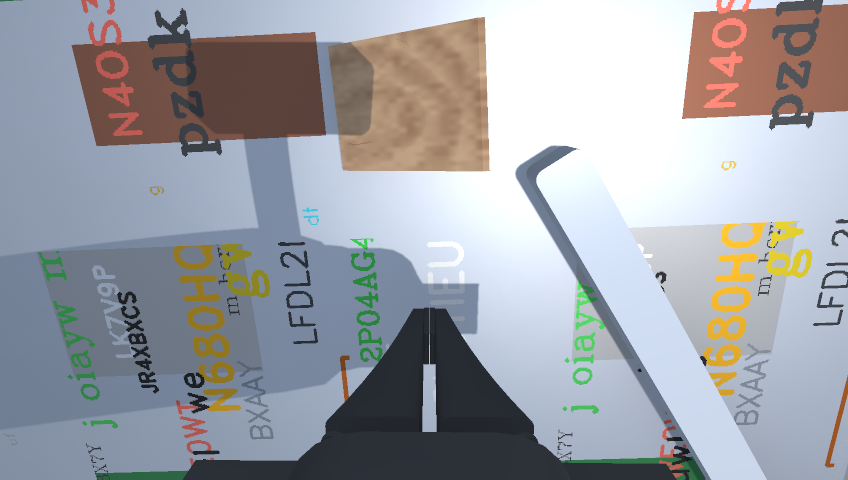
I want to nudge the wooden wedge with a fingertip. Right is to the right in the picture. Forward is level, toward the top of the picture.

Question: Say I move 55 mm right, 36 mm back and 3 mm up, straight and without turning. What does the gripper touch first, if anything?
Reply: Nothing
